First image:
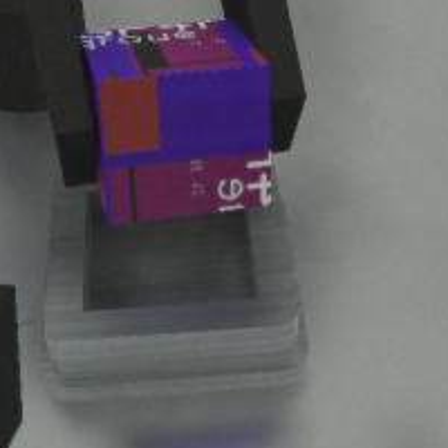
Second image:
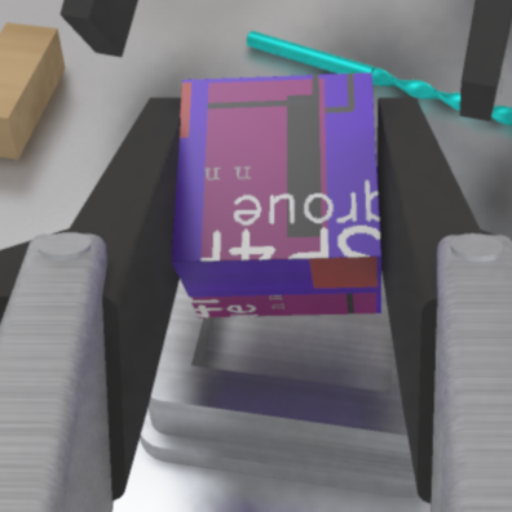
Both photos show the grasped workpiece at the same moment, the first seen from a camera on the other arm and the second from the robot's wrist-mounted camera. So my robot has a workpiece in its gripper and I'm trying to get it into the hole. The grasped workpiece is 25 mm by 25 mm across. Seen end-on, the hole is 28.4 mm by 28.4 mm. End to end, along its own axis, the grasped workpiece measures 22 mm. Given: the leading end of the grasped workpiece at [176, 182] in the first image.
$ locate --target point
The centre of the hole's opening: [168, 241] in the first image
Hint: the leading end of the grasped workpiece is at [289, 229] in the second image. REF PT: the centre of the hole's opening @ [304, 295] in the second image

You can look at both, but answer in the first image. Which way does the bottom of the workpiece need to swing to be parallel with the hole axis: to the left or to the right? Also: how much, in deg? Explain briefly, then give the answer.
Bottom at [176, 182]
20 mm back along its center line: [170, 63]
If it were straight, that would be at [169, 82]
The difference has a component of 2.7 px to the right
At about 6.66 px/mm, that's 2.7 / 6.66 = 0.4 mm
Its top leans asin(0.4 / 20) = 1° that way, so its bottom points to the left
Answer: Right, 1°
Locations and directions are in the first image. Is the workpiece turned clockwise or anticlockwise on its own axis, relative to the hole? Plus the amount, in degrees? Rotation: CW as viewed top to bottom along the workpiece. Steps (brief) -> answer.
Across its bottom, its midline runs from [99, 191] to [252, 173]
Matched to the hole, that would run from [98, 186] to [254, 178]
So it's rolled about 8° anticlockwise
Answer: Anticlockwise, 8°
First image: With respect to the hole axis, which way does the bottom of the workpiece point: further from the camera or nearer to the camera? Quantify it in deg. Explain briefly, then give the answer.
If it were straight, the workpiece would be seen about 48° from end-on
It's seen about 66° from end-on
Its top leans 66 - 48 = 18° further from the camera, so its bottom points nearer to the camera
Answer: Nearer, 18°
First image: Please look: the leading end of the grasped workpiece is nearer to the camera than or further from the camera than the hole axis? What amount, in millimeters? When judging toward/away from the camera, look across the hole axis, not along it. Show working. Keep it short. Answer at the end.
The first image: bottom at [176, 182], hole at [168, 241]
The second image: bottom at [289, 229], hole at [304, 295]
Let g be the gap along the axis, d the offset away from the first image's camera, and s the offset to the right in the first image
s ≈ 2.2 mm
In the first image it looks 9.4 mm out along the axis: 0.7 g + 0.71 d - 0.01 s = 9.4
In the second image it looks 9.2 mm out along the axis: 0.59 g - 0.8 d + 0.1 s = 9.2
Solving: g = 14.2 mm, d = -0.7 mm
Answer: Nearer, 0.7 mm
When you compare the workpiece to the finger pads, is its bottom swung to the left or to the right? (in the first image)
Left
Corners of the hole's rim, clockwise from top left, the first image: [86, 191], [244, 180], [259, 298], [82, 311]
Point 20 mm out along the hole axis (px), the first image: [160, 153]
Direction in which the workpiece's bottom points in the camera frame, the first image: [0.02, 0.90, 0.43]
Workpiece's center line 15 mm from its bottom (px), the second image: [280, 186]
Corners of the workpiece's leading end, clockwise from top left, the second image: [205, 152], [372, 146], [381, 313], [198, 317]
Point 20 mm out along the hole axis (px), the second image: [303, 208]
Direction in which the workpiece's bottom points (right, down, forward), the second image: [0.08, 0.54, 0.84]
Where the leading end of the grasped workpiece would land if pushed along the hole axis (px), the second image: [290, 289]
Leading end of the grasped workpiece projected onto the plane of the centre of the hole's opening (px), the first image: [181, 244]
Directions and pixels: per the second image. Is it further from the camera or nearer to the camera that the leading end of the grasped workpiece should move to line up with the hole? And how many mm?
Nearer, 1.1 mm
